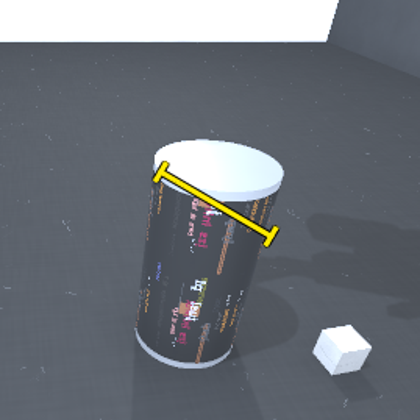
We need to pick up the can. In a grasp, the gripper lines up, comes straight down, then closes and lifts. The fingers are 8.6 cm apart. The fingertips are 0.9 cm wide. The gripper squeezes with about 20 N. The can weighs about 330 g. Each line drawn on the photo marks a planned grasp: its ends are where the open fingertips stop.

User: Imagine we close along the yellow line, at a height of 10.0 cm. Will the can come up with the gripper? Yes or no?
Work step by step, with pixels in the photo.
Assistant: Open fingertips: [160, 171] and [271, 236]
Way in: clear.
The fingers overlap it by 2.2 cm from their tips.
Width at the pads: 6.5 cm
Once gripped, the pads press on it head-on.
Weight: about 330 g
Center of mass: [198, 259], 0.1 cm horizontally from the middle of where it's gripped
The pads can hold that.
Answer: Yes
